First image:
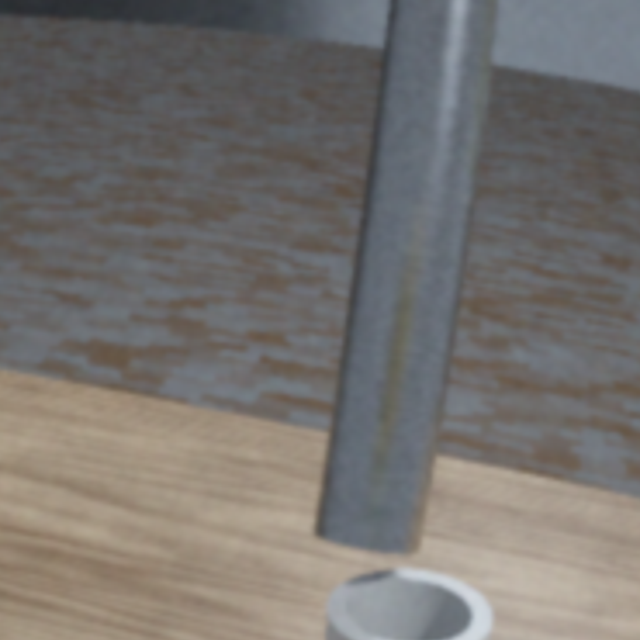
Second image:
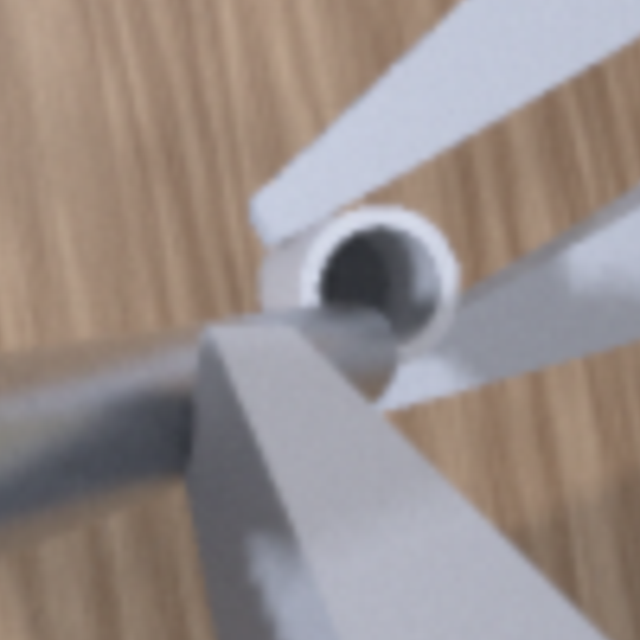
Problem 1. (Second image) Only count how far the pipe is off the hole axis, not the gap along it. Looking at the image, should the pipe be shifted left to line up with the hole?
No
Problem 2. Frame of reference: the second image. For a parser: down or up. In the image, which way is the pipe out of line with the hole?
down
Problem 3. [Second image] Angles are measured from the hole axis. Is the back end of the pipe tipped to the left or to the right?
left
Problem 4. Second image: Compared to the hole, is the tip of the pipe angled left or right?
Right.
